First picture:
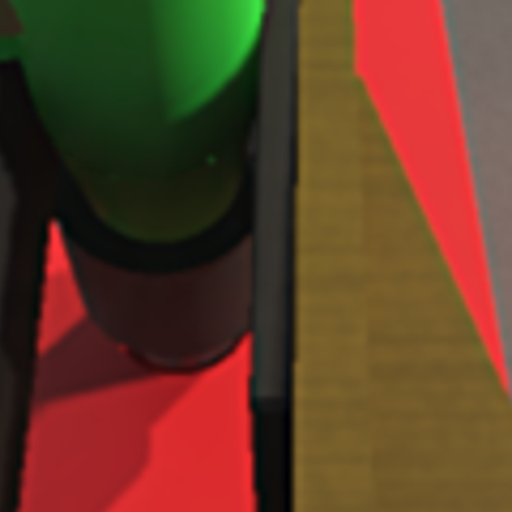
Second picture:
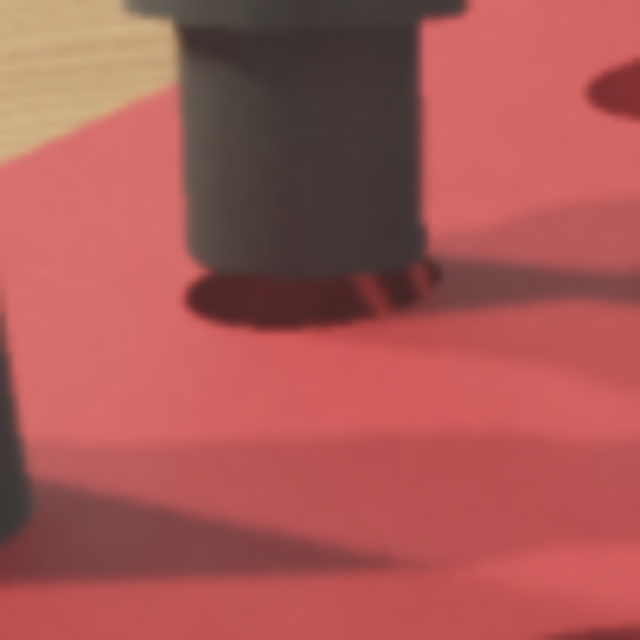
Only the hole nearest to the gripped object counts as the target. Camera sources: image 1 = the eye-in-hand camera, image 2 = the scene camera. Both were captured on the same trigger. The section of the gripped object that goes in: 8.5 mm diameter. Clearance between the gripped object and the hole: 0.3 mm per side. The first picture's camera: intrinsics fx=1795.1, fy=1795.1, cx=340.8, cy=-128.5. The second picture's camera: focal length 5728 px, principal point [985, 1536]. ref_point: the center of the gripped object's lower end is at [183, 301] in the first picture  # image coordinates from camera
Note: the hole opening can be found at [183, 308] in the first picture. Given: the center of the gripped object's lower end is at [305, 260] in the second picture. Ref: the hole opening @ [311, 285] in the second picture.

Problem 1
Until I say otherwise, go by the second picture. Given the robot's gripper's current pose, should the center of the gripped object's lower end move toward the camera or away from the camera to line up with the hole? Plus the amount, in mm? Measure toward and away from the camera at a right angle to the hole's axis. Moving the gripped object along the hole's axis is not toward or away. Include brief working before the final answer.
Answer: The second picture: leading end at [305, 260], hole at [311, 285]
The first picture: leading end at [183, 301], hole at [183, 308]
Let g be the gap along the axis, d the offset away from the second picture's camera, and s the offset to the right in the second picture
s ≈ -0.1 mm
In the second picture it looks 0.9 mm out along the axis: 0.94 g + 0.33 d = 0.9
In the first picture it looks 0.4 mm out along the axis: 0.47 g - 0.74 d - 0.48 s = 0.4
Solving: g = 0.9 mm, d = 0.1 mm
Answer: toward, 0.1 mm
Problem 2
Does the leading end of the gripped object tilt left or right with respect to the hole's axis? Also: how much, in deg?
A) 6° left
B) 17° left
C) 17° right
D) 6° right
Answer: A
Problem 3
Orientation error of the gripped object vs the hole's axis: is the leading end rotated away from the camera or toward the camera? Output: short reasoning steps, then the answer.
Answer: If it were straight, the gripped object would be seen about 71° from end-on
It's seen about 82° from end-on
Its top leans 82 - 71 = 11° away from the camera, so its leading end points toward the camera
Answer: toward
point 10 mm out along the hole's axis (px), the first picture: [166, 230]
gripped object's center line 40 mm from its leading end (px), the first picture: [143, 42]
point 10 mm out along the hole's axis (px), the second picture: [275, 5]
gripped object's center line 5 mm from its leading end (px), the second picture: [301, 114]
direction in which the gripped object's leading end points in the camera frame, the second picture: [-0.01, 0.93, 0.36]
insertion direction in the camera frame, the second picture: [0.06, 0.85, 0.53]
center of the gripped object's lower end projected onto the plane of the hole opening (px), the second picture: [309, 285]
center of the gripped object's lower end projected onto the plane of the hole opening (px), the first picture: [184, 308]
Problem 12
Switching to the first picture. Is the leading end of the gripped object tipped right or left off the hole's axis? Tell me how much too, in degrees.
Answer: left, 1°
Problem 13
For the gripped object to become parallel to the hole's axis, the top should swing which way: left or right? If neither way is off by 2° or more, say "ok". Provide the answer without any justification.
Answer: ok
